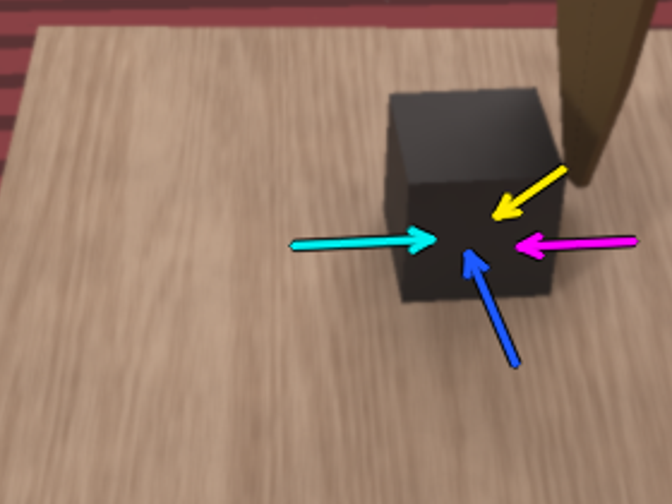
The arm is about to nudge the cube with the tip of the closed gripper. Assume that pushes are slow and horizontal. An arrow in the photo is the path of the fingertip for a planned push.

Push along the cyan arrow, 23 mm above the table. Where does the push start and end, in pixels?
From [294, 245] to [431, 239]

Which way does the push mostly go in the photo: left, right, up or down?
right

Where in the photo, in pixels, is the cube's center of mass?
[469, 194]

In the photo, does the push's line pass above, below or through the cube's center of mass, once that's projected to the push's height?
Below it

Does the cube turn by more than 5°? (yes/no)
yes
